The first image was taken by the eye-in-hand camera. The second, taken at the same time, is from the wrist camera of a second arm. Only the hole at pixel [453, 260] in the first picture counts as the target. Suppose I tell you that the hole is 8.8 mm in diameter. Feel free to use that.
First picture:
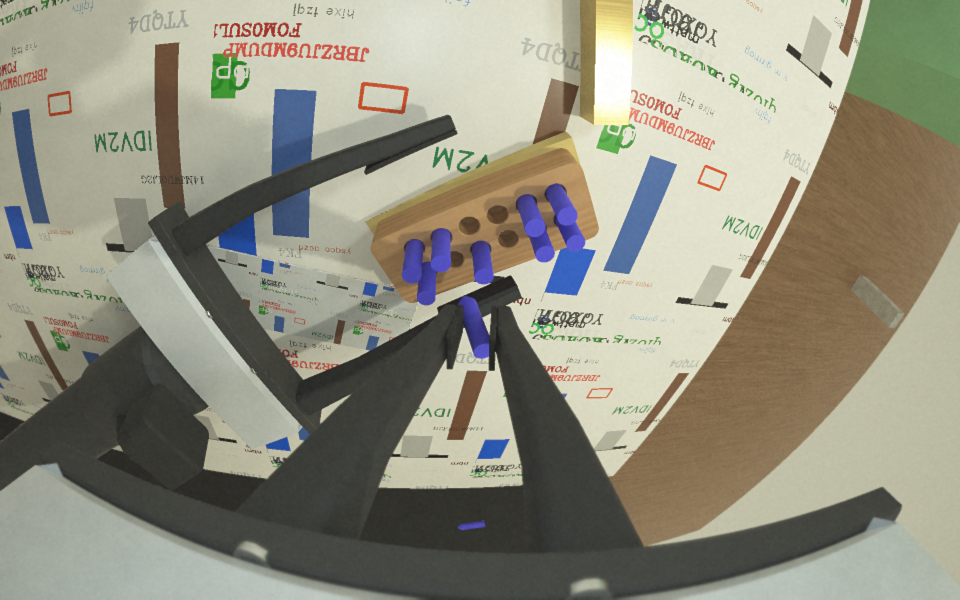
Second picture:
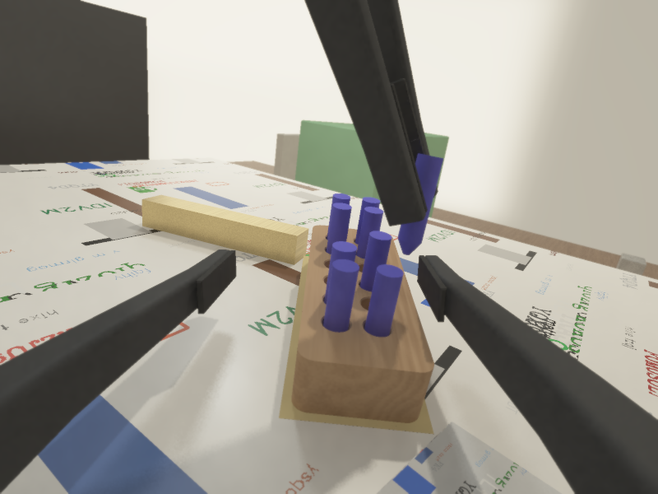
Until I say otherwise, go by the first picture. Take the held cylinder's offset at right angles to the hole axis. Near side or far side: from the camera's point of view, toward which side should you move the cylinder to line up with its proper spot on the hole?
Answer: Near side

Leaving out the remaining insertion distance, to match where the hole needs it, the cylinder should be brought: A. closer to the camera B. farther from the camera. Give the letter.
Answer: A

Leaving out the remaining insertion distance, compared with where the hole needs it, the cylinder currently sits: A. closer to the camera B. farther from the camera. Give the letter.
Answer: B

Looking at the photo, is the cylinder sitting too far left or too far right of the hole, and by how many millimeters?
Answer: Too far right, 4 mm

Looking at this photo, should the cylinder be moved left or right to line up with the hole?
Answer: It should be moved left.

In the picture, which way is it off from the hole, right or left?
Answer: right

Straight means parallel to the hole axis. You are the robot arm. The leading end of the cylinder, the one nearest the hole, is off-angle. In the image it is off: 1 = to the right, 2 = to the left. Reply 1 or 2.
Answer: 2
